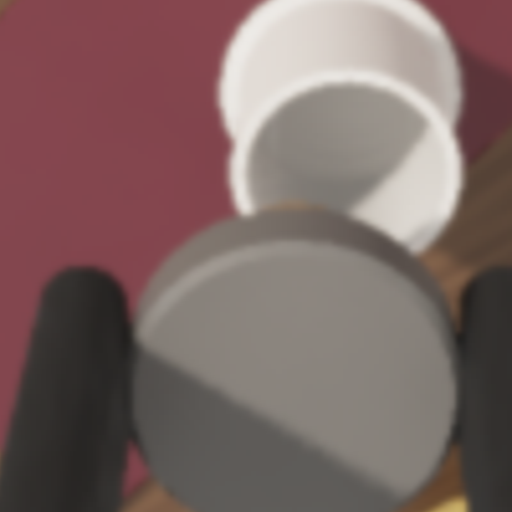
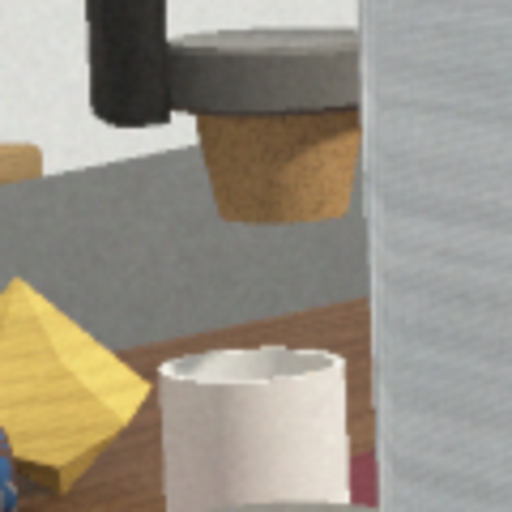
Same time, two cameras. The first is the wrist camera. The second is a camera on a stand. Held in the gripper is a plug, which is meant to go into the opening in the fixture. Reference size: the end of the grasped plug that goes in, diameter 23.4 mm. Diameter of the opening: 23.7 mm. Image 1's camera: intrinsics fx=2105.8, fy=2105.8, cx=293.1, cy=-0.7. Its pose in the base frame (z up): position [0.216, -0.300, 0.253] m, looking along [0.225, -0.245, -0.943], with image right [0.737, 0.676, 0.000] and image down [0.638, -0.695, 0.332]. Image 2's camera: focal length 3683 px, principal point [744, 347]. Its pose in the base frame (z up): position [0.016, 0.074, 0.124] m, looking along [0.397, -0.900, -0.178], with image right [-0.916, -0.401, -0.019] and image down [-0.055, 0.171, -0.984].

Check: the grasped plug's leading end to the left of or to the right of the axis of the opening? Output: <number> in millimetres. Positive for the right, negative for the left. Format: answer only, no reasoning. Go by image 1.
-6.1
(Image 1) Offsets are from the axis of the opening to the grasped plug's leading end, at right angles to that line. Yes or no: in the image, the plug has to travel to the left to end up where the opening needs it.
No
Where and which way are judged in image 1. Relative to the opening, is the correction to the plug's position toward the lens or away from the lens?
Toward the lens
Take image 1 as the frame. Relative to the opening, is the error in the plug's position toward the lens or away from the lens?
Away from the lens
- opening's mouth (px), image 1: [346, 175]
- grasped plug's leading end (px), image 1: [293, 279]
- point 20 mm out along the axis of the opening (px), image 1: [350, 252]
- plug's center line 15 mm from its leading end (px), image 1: [293, 348]
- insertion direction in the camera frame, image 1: [0.00, -0.33, 0.94]
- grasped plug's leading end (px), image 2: [283, 214]
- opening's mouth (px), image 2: [251, 365]
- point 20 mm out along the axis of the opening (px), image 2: [245, 226]
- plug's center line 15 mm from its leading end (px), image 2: [279, 109]
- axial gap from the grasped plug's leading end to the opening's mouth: 20.9 mm
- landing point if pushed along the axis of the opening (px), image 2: [289, 358]
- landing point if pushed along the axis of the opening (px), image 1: [293, 197]
